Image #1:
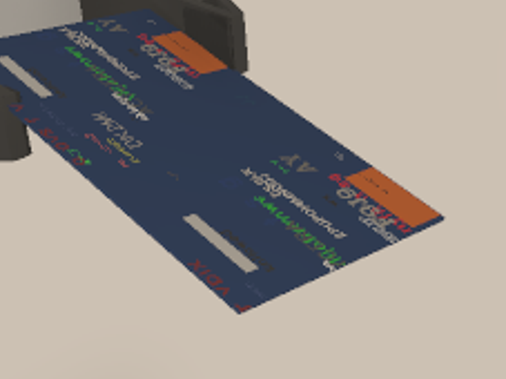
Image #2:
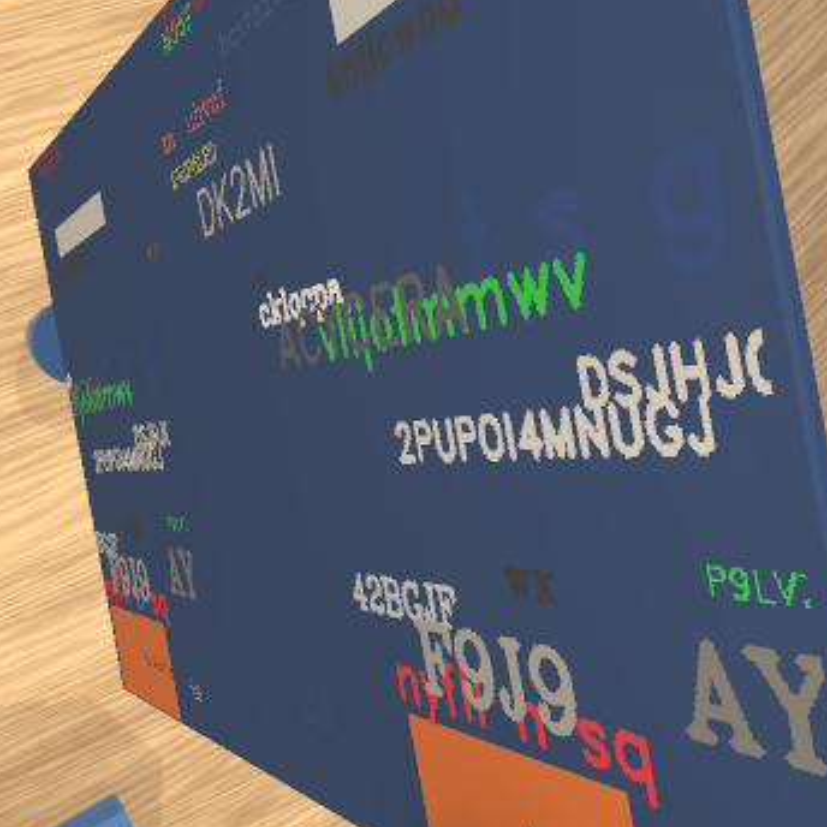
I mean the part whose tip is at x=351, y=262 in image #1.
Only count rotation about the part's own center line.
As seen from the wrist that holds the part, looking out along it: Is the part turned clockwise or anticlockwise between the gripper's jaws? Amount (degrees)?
anticlockwise, 10°
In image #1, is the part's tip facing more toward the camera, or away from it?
toward
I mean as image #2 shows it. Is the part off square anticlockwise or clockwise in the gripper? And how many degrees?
anticlockwise, 10°
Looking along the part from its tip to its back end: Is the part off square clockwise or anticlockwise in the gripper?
clockwise
